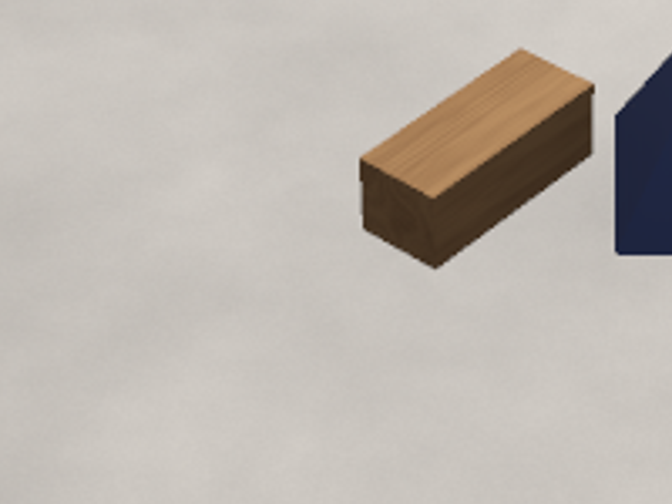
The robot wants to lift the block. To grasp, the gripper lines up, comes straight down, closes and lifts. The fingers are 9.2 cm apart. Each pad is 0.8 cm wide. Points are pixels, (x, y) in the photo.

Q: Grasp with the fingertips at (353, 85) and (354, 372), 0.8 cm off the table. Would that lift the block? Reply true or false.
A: false
